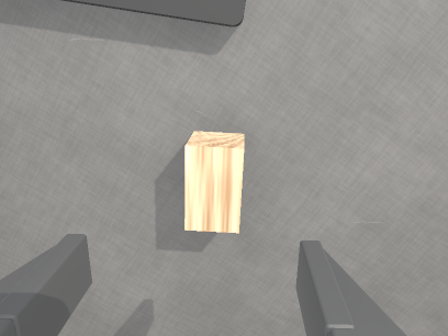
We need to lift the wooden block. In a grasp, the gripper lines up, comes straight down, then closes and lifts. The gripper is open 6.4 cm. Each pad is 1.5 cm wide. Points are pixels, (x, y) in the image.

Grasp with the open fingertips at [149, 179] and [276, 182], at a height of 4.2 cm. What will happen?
The fingers miss it, and close on air.
